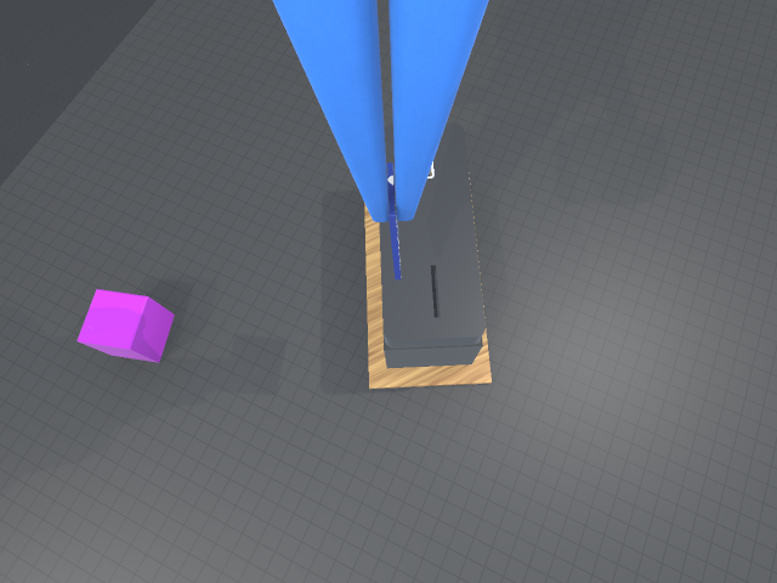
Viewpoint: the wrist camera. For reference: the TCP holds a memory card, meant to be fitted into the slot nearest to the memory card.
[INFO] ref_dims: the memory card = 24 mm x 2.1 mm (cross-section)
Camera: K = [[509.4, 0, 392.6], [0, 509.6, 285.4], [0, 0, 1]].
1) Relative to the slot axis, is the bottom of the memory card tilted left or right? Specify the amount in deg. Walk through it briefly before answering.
Bottom at (396, 253)
30 mm back along its center line: (391, 192)
If it were straight, that would be at (395, 213)
The difference has a component of 6.0 px left
At about 3.21 px/mm, that's 6.0 / 3.21 = 1.9 mm
Its rear end leans asin(1.9 / 30) = 4° that way, so its bottom points right
Answer: Right, 4 degrees

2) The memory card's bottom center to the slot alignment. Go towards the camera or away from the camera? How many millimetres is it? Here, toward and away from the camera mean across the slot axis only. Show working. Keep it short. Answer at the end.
Bottom at (396, 253), slot at (435, 290)
Gap along the axis ≈ 41.8 mm
Pushed straight in, it lands at (398, 292)
Its miss has a component of 4.0 px towards the camera
Scale that way ≈ 2.14 px/mm
Offset = 4.0 / 2.14 = 1.9 mm
Answer: Away, 1.9 mm

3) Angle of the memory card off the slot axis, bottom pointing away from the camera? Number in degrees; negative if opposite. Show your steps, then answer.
Bottom at (396, 253)
30 mm back along its center line: (391, 192)
If it were straight, that would be at (395, 213)
The difference has a component of 22.8 px away from the camera
At about 2.83 px/mm, that's 22.8 / 2.83 = 8.1 mm
Its rear end leans asin(8.1 / 30) = 16° that way, so its bottom points towards the camera
Answer: -16

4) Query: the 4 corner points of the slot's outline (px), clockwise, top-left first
(430, 265), (436, 265), (440, 317), (434, 317)

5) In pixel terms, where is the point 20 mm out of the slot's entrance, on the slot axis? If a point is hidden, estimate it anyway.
(438, 274)

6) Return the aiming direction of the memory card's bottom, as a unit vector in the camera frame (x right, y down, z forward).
[0.06, 0.59, 0.81]
